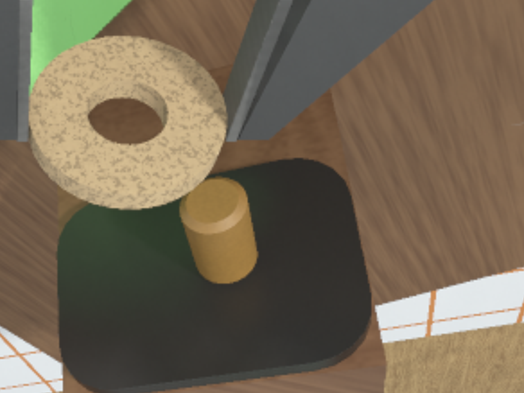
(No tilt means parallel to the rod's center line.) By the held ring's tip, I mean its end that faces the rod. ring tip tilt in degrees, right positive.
-20

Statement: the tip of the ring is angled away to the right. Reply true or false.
false

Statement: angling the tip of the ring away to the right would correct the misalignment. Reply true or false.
true

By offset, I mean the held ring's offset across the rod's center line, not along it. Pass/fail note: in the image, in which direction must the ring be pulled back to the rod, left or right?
Right

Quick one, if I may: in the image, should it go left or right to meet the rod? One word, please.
right

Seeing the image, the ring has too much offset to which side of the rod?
The left

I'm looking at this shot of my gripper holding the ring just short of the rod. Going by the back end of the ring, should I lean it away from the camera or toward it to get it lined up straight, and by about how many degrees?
Away from the camera, 5°

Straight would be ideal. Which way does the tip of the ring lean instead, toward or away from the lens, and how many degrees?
Away from the lens, 5°

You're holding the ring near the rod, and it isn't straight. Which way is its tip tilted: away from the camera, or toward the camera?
away

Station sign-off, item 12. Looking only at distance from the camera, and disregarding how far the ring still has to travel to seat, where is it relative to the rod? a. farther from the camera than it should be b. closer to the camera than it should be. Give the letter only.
a

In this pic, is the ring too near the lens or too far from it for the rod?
Too far
